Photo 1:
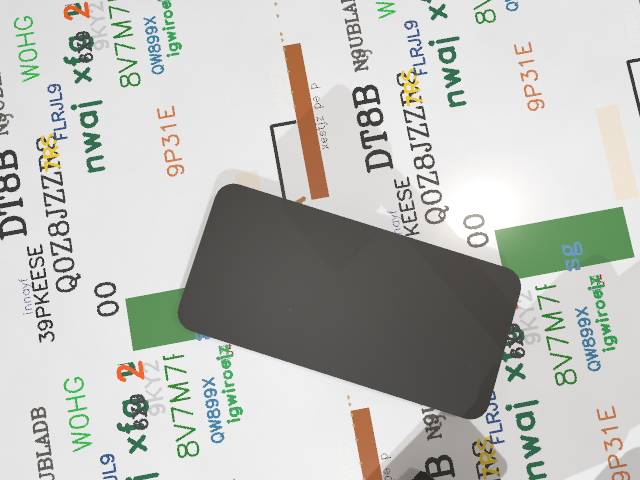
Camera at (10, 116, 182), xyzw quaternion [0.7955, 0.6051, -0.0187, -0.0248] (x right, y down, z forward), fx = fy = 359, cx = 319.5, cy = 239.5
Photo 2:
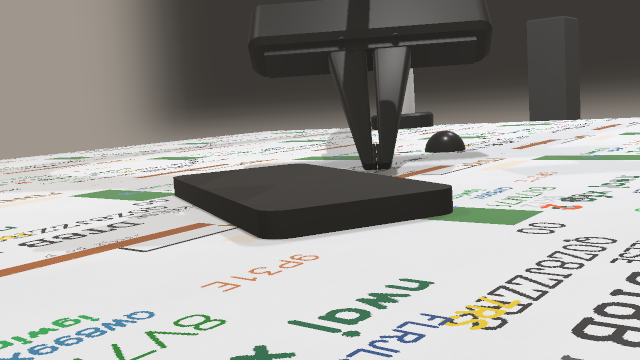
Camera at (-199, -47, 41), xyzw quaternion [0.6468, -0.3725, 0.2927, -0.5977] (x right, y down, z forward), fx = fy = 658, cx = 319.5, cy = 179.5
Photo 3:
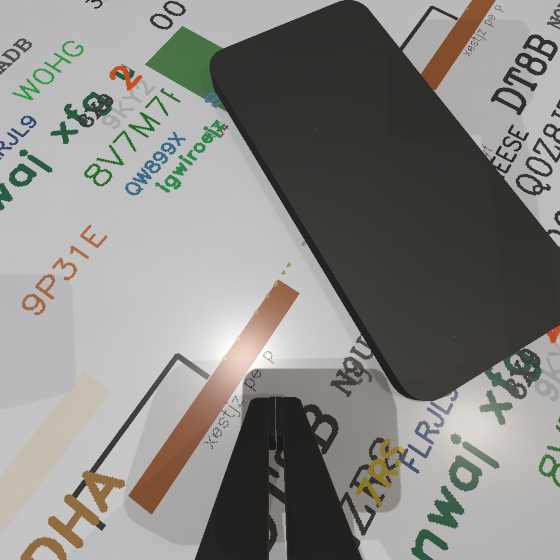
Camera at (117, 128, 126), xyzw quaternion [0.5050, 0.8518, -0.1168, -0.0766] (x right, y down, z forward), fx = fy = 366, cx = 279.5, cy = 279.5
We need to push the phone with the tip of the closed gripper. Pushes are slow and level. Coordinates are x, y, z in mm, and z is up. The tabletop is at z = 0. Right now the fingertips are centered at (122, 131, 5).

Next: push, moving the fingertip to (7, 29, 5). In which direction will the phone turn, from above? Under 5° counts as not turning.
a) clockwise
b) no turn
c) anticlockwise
b

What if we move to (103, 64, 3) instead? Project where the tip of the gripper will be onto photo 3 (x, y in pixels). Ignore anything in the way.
(136, 258)
